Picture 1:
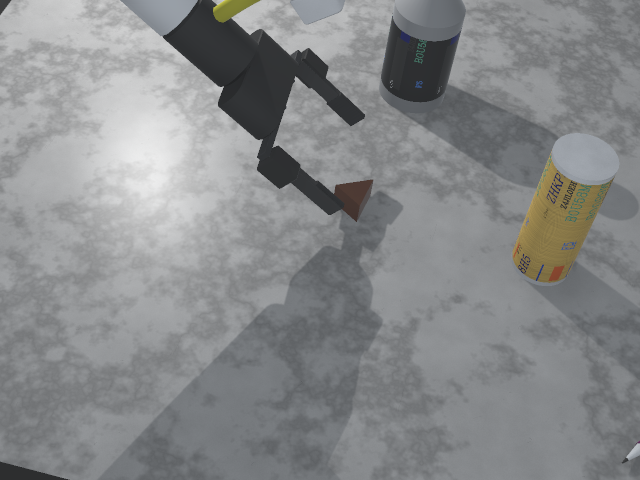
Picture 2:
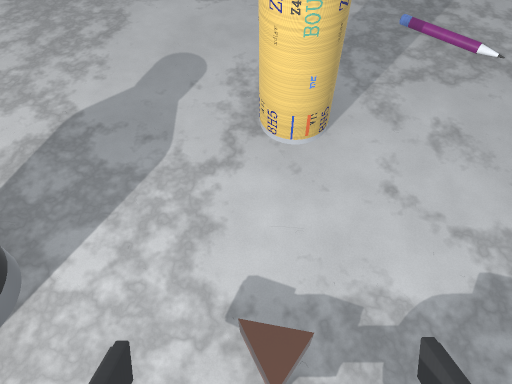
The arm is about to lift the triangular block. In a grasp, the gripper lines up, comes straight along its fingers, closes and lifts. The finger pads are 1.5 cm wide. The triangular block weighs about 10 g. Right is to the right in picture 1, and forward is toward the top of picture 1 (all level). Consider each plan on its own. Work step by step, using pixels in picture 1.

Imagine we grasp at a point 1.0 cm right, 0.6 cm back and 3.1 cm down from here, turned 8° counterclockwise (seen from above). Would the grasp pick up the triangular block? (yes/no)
Open fingertips: (352, 238) and (356, 151)
Their height above the table: 2.0 cm
Way in: clear.
The fingers overlap it by 1.2 cm from their tips.
They meet a corner or a slope.
That's too steep for friction to hold.
Answer: no

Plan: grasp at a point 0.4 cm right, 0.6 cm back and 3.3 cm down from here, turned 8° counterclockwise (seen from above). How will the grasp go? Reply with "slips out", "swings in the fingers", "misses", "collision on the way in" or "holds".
Open fingertips: (346, 239) and (350, 151)
Their height above the table: 1.9 cm
Way in: clear.
The fingers overlap it by 1.1 cm from their tips.
They meet a corner or a slope.
That's too steep for friction to hold.
Answer: slips out
